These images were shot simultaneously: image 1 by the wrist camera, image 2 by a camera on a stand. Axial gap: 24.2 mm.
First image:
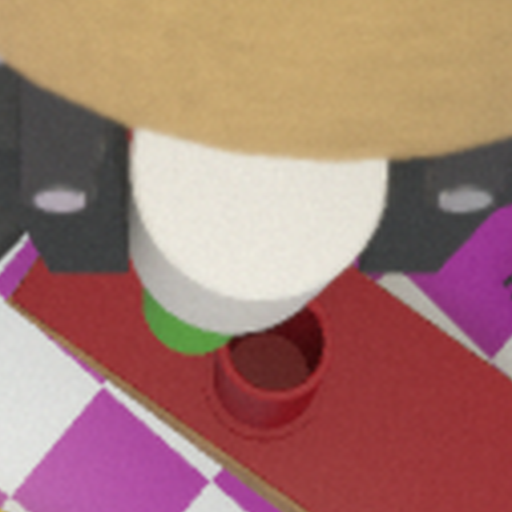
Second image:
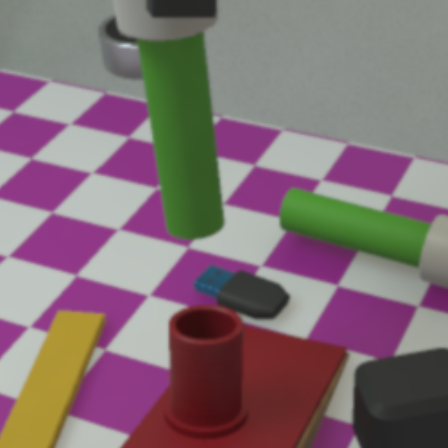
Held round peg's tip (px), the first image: (193, 301)
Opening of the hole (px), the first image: (276, 341)
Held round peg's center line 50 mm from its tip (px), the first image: (224, 239)
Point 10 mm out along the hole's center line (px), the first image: (280, 327)
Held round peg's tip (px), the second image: (195, 224)
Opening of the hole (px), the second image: (206, 322)
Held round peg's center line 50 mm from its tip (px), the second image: (173, 56)
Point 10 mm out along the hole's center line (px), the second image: (205, 292)
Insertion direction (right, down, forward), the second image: [-0.05, 0.84, 0.54]
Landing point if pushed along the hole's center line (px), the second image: (196, 296)
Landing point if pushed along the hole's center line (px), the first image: (192, 338)
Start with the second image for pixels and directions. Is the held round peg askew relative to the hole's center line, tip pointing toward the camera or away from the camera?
Away
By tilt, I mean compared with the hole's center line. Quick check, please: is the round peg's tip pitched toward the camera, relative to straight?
No
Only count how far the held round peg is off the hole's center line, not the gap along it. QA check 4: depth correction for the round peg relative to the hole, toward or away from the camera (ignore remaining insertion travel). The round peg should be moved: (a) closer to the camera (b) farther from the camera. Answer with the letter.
a
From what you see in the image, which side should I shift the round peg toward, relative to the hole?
The right
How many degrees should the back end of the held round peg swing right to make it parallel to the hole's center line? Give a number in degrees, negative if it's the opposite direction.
+6
